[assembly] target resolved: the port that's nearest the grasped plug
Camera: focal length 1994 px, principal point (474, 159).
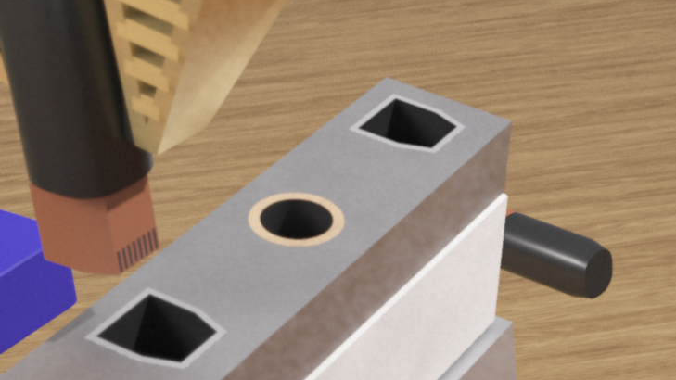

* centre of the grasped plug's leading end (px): (107, 252)
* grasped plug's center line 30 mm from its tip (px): (73, 74)
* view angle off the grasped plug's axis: 61 degrees
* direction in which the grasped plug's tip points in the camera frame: [0.08, 0.88, 0.47]
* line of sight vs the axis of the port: 53 degrees
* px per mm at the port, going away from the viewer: 4.0
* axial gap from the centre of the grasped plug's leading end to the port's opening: 10.2 mm
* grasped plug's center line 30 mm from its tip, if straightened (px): (103, 81)
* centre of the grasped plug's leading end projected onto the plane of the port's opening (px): (108, 306)
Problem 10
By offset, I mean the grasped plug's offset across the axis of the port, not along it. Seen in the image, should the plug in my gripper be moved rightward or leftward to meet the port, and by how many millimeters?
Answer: Rightward, 8.0 mm
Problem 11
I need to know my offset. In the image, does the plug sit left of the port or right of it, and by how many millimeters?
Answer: Left of it, 8.0 mm
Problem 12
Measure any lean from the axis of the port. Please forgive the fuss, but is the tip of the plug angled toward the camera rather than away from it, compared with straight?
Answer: Yes
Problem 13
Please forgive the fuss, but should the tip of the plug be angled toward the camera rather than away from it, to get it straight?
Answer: No
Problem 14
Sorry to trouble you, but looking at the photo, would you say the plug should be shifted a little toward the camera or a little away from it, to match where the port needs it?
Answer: toward
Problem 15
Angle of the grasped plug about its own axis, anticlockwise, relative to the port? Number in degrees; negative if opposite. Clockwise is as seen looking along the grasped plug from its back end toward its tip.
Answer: -6
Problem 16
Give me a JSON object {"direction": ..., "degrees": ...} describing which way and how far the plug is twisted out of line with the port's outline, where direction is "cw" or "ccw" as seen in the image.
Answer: {"direction": "cw", "degrees": 6}
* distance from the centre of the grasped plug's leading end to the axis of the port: 10.4 mm
